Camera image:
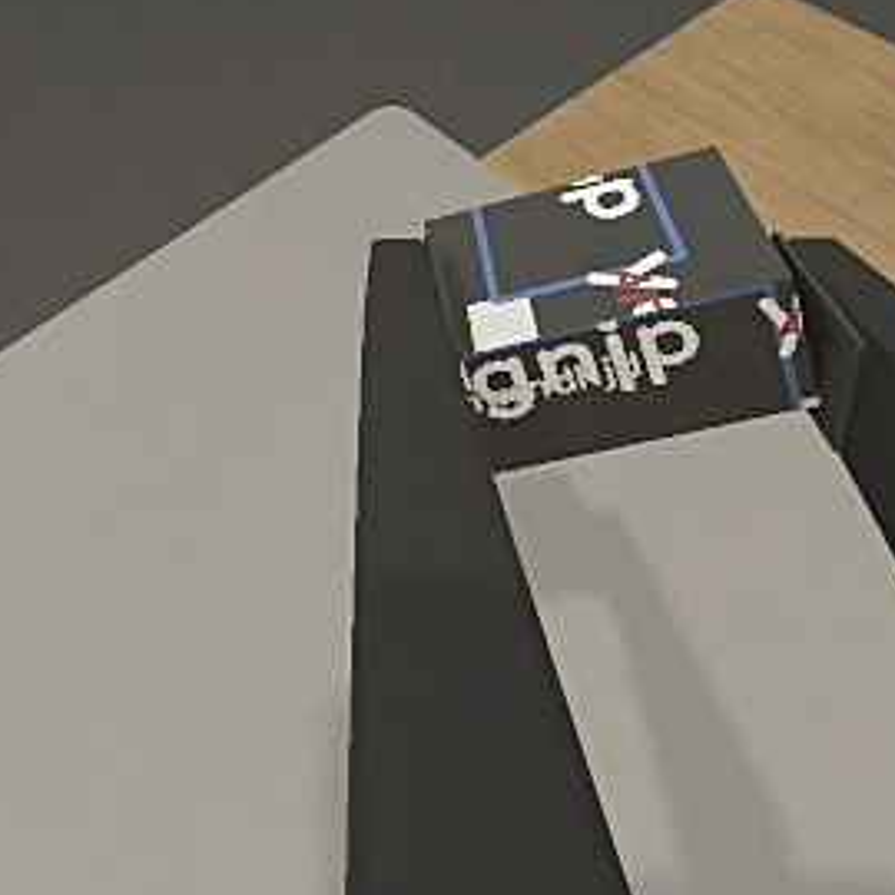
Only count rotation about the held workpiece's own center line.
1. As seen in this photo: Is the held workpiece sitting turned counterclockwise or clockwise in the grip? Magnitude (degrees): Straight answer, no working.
20 degrees counterclockwise
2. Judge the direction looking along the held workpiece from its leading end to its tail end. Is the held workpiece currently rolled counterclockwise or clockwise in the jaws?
Clockwise
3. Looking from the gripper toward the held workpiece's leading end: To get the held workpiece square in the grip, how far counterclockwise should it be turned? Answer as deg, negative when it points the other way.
-20
